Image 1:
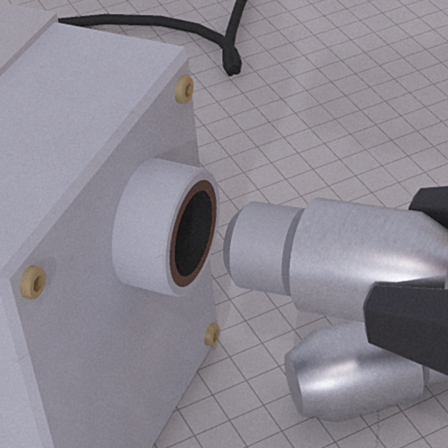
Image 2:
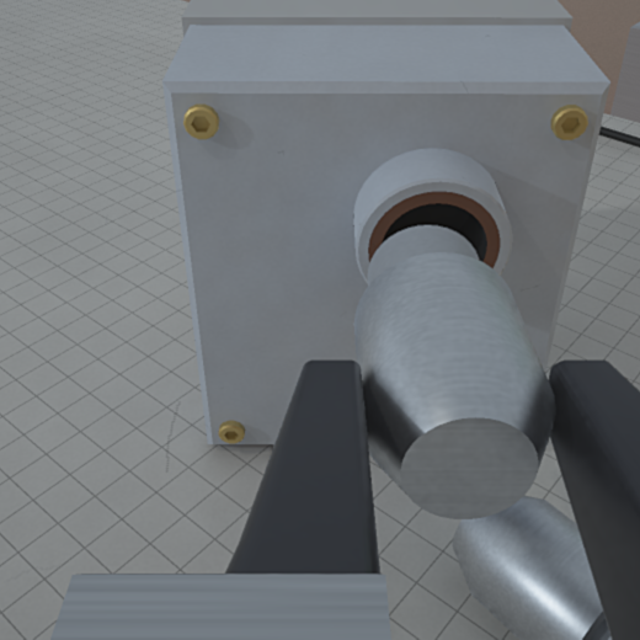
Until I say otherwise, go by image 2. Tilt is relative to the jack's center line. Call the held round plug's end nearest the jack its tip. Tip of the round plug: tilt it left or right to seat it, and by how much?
Right by 2°
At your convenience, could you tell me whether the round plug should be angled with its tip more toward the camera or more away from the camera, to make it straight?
Toward
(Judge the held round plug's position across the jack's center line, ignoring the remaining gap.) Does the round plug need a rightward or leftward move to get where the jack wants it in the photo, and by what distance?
Rightward, 2.2 mm
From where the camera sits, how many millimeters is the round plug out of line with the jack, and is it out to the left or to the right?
2.2 mm, to the left
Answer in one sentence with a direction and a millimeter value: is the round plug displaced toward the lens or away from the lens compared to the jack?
It is displaced 3.8 mm toward the lens.
